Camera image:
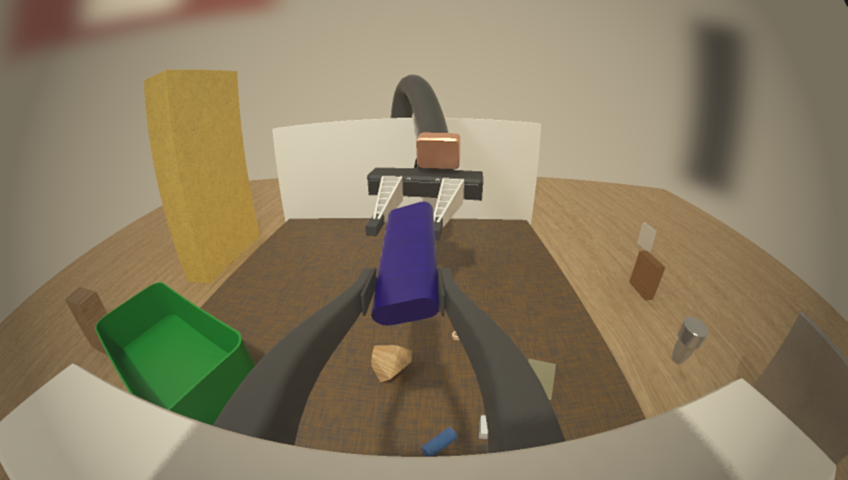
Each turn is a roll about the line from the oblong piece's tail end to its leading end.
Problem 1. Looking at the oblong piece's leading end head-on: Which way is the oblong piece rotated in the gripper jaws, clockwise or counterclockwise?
clockwise

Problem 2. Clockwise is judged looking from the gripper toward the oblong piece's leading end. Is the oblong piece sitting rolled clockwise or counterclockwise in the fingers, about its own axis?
counterclockwise

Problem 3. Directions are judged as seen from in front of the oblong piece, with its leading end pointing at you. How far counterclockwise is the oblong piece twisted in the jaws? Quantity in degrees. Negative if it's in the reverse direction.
-17.1
